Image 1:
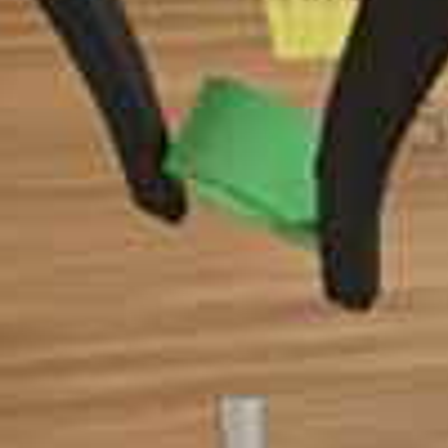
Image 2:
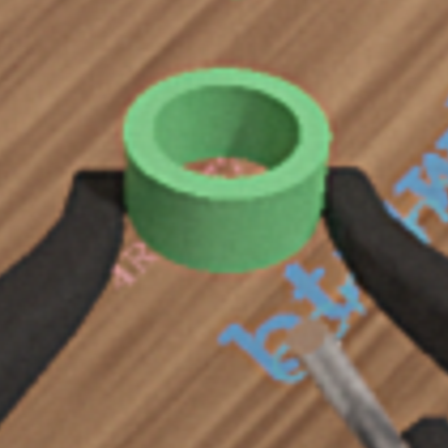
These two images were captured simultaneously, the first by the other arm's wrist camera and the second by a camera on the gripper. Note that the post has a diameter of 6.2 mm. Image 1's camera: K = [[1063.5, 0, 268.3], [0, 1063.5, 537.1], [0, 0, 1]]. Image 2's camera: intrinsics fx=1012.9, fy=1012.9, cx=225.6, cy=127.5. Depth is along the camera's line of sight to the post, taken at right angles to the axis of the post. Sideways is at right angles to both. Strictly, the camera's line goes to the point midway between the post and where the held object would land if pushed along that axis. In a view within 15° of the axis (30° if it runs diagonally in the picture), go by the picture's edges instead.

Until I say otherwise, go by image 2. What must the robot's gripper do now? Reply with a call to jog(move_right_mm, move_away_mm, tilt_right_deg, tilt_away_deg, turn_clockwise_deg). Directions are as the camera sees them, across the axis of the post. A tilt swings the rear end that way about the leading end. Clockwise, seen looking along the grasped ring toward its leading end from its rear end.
jog(-1.1, -1.9, -26, 13, 0)
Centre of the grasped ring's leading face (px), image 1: (247, 211)
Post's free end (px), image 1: (241, 402)
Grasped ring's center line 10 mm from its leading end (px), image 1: (280, 139)
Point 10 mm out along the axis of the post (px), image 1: (240, 324)
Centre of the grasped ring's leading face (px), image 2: (223, 203)
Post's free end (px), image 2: (306, 336)
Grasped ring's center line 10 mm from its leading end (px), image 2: (226, 141)
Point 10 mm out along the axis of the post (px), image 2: (275, 291)
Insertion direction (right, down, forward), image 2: [0.46, 0.70, 0.55]
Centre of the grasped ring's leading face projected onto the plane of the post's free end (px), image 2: (307, 323)
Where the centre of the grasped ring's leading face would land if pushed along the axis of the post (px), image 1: (249, 404)
